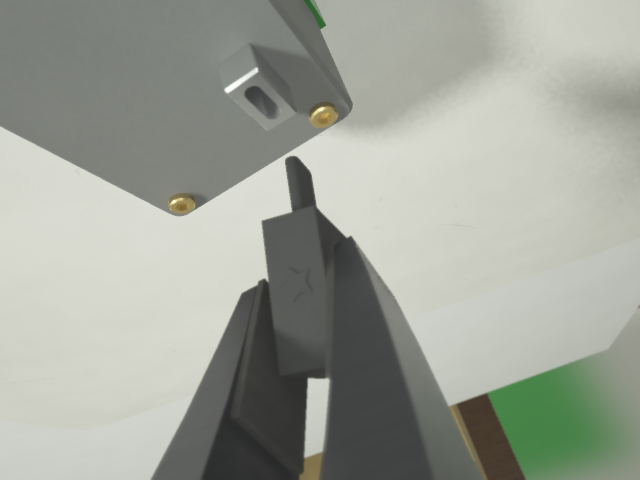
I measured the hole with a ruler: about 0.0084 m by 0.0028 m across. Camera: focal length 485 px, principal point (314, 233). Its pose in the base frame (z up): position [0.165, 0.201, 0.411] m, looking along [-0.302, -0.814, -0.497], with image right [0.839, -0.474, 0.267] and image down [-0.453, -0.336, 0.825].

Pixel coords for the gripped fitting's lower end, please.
(298, 166)

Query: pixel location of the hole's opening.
(263, 103)

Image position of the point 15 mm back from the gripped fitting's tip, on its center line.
(311, 254)

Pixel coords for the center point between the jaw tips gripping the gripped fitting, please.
(318, 290)

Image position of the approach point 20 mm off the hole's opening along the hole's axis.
(295, 205)

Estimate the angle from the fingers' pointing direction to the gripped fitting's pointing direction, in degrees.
39

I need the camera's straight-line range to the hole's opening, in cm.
7.9 cm

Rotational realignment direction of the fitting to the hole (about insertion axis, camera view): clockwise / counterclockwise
counterclockwise

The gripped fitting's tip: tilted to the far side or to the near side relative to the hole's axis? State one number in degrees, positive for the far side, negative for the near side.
-9

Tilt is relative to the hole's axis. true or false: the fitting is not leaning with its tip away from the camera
true

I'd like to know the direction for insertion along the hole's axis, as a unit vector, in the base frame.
[0.00, 0.00, -1.00]

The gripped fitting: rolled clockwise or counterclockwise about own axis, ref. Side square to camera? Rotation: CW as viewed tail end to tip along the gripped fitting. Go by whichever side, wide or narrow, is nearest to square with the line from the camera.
counterclockwise

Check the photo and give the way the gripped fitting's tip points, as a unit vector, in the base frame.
[0.19, 0.09, -0.98]

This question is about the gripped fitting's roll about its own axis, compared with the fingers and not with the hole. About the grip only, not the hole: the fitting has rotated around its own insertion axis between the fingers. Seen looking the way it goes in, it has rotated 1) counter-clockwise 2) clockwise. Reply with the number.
2

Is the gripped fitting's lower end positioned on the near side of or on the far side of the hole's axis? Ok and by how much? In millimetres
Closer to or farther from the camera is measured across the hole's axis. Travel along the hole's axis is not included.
6 mm to the far side

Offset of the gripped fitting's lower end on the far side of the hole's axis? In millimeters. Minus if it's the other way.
+6

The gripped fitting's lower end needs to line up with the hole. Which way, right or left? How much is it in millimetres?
2 mm left

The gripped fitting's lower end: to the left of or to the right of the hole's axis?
right
